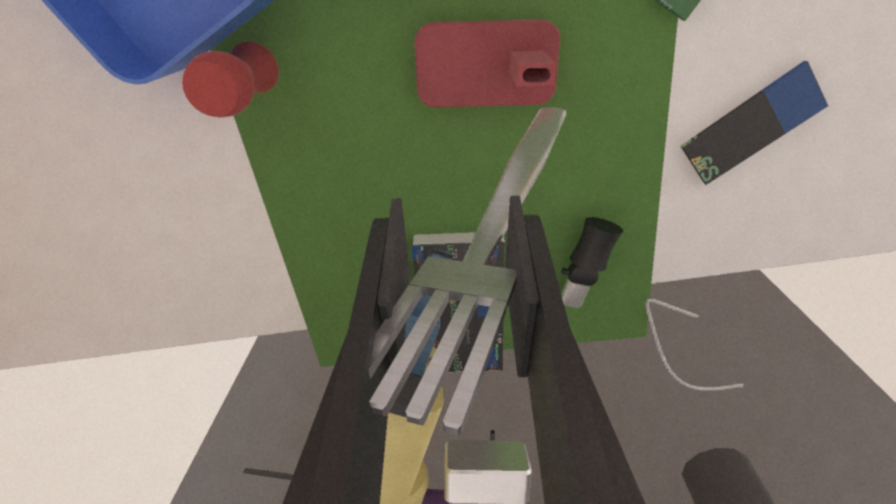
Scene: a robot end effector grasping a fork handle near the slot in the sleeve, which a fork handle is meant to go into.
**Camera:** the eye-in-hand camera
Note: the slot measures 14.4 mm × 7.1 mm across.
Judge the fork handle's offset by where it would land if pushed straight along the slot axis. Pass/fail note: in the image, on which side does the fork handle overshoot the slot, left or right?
Left
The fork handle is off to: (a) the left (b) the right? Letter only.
a
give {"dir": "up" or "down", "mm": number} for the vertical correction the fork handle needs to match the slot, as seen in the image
{"dir": "up", "mm": 1.2}
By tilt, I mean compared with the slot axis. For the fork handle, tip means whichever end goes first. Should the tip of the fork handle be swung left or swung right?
It should be swung left.
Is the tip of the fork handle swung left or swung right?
It's swung right.
